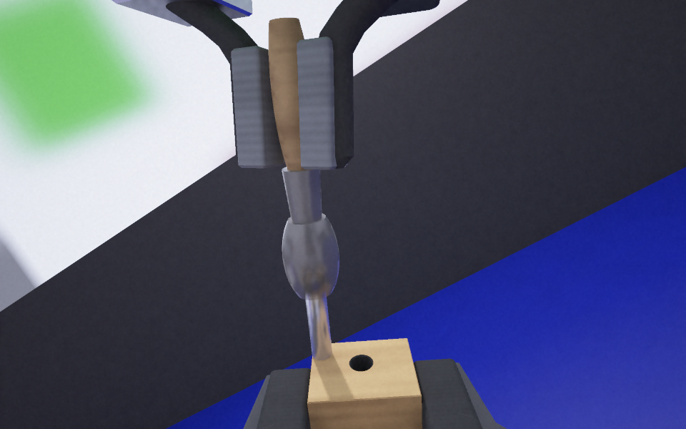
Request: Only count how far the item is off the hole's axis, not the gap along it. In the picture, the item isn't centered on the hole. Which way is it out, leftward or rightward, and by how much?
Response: Leftward, 8 mm
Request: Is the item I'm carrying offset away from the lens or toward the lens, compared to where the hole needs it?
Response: It's offset away from the lens.
